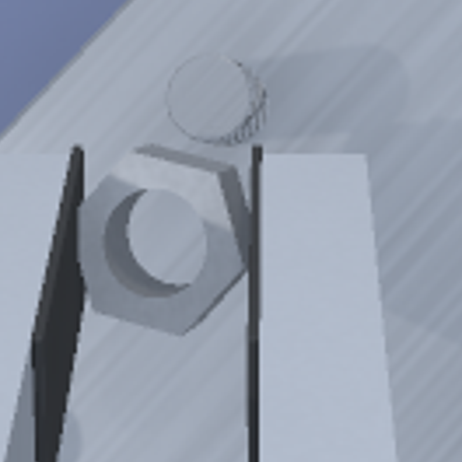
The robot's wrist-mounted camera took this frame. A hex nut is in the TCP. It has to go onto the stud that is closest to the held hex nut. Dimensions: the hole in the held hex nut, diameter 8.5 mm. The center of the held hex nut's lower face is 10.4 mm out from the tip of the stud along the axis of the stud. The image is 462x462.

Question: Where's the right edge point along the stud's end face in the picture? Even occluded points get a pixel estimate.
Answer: (251, 97)
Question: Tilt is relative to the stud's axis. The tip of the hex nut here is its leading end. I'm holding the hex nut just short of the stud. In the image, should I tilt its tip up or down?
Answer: Down
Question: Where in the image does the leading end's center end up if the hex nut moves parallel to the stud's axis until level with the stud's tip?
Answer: (195, 228)
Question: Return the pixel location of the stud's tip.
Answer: (208, 97)
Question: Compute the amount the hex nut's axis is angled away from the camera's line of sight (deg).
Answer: 17°
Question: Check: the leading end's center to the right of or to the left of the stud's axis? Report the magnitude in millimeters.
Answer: Left, 1.1 mm
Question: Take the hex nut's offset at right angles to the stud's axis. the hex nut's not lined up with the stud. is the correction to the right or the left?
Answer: to the right
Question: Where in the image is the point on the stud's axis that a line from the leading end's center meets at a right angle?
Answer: (191, 91)
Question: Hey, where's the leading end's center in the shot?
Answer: (177, 231)
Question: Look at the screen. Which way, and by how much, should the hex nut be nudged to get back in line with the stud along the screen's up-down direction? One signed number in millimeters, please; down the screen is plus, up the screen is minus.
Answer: -11.3 mm
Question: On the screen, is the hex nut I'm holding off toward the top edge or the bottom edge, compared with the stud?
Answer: bottom
